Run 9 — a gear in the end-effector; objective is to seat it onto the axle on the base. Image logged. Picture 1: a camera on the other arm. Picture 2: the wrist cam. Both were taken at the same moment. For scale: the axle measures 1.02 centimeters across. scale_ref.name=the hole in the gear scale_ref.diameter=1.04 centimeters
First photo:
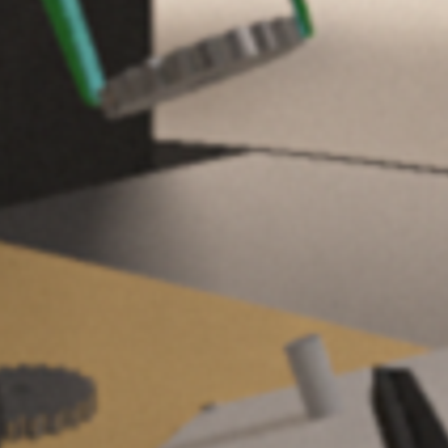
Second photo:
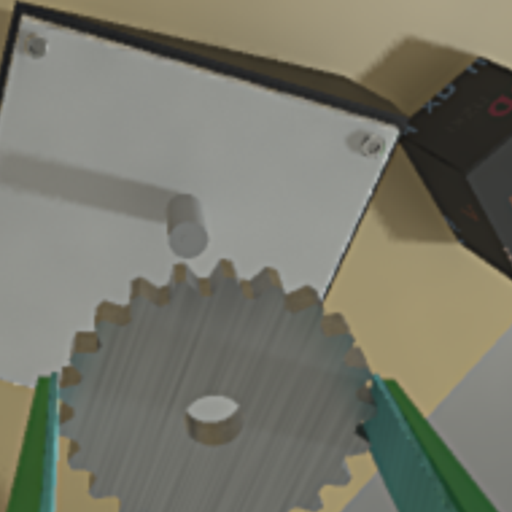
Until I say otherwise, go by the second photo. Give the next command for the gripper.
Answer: It's lined up and straight, so guide it straight on.
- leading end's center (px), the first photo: (205, 80)
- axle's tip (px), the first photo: (301, 340)
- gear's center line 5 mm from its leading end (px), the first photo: (199, 62)
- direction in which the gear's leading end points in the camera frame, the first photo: [0.36, 0.91, 0.21]
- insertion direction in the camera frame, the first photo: [0.35, 0.91, 0.21]
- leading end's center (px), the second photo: (210, 397)
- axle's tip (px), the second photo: (188, 240)
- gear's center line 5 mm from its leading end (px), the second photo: (212, 413)
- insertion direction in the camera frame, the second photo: [0.06, -0.45, 0.89]
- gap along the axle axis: 72.9 mm
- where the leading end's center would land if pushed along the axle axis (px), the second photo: (188, 240)
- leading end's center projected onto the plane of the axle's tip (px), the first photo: (301, 340)

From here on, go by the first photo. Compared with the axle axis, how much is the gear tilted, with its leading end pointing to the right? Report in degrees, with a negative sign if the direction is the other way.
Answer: 1

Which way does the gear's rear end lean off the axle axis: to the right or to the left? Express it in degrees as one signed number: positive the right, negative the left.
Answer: -1
